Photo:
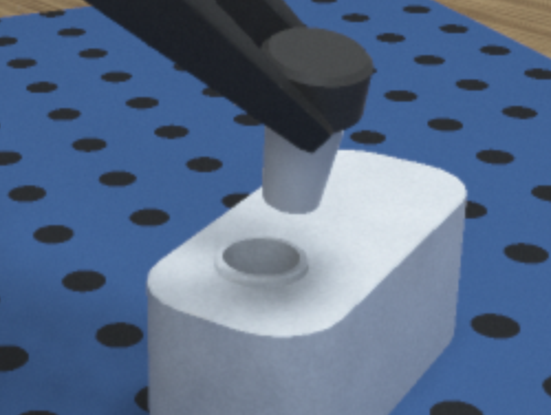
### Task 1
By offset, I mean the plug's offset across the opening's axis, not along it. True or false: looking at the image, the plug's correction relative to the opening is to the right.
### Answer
False
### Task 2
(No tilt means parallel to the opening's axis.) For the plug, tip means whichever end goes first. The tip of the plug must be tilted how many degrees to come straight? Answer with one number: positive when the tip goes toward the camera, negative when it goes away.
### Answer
+10°
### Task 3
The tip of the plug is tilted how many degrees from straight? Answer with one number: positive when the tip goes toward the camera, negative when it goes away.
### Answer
-10°
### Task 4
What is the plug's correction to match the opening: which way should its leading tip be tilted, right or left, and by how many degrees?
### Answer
Right, 7 degrees
